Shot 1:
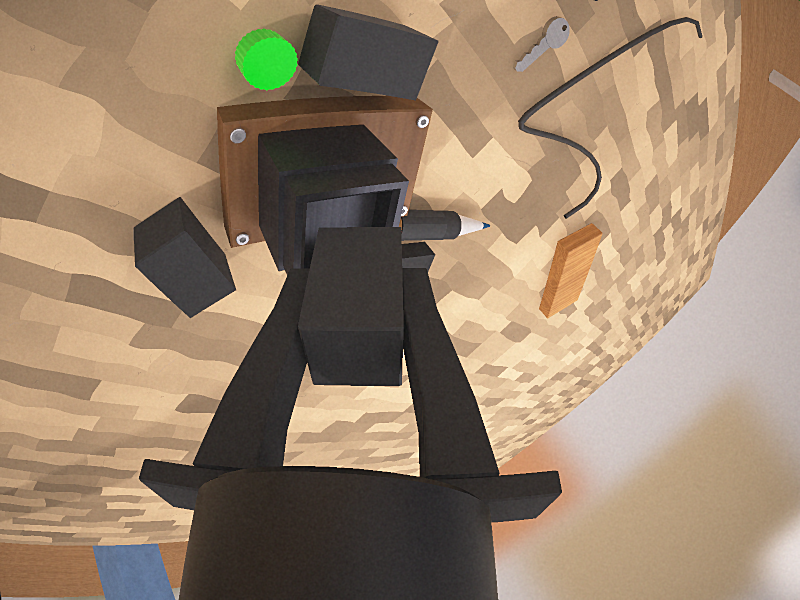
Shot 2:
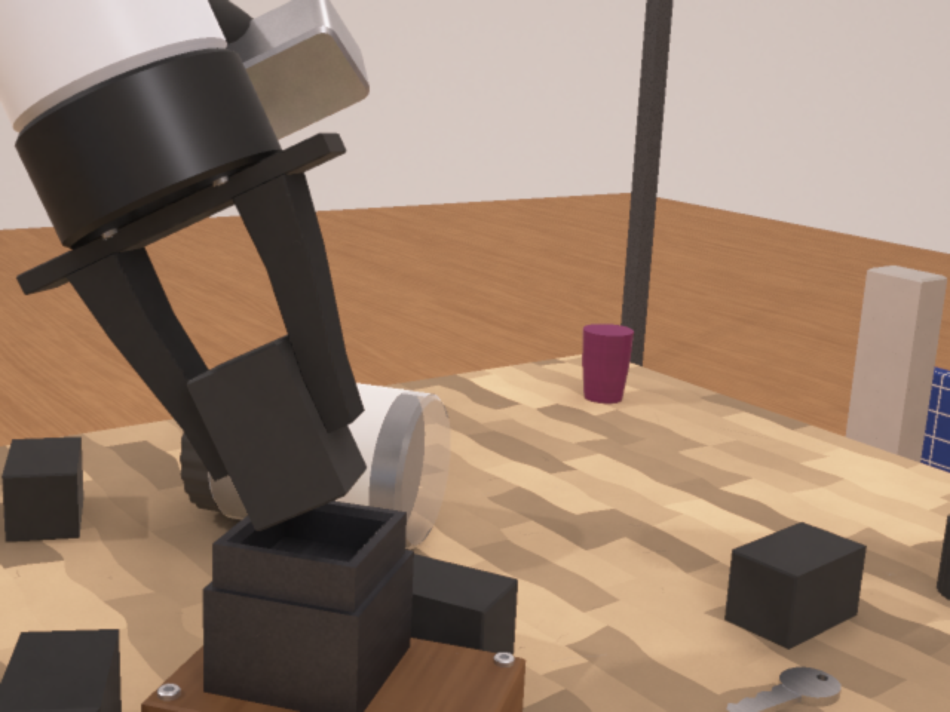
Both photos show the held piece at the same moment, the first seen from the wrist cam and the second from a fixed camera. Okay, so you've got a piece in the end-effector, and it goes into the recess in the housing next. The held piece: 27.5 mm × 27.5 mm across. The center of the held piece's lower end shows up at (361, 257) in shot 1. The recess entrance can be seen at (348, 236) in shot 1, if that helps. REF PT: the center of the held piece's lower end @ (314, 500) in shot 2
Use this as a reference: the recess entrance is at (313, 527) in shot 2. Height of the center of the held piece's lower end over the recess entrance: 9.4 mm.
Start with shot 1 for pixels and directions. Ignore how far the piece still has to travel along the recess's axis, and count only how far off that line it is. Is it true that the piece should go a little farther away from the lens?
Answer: No

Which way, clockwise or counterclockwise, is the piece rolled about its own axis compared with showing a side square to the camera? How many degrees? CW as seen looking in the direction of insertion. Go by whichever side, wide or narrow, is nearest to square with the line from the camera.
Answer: 7° counterclockwise

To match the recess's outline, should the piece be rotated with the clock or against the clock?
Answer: with

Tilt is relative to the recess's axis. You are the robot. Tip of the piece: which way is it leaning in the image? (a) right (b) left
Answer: a

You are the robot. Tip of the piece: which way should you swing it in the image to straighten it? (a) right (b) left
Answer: b

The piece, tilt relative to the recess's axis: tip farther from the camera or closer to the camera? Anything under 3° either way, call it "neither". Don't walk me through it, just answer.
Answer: Farther

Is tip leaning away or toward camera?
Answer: away
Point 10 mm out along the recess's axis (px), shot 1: (360, 253)
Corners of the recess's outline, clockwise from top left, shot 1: (309, 206), (395, 193), (381, 260), (305, 277)
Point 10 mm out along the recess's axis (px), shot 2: (313, 494)
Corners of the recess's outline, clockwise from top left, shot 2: (235, 539), (284, 499), (386, 515), (345, 558)
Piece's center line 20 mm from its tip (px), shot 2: (284, 435)
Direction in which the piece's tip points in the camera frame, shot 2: [0.41, 0.91, 0.10]
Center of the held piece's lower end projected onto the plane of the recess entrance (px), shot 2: (313, 531)
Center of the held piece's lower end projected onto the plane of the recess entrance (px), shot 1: (351, 241)

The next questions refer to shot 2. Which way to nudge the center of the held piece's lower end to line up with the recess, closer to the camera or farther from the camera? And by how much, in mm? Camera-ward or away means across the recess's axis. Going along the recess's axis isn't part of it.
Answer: 3.0 mm farther

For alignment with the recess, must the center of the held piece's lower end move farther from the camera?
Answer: Yes
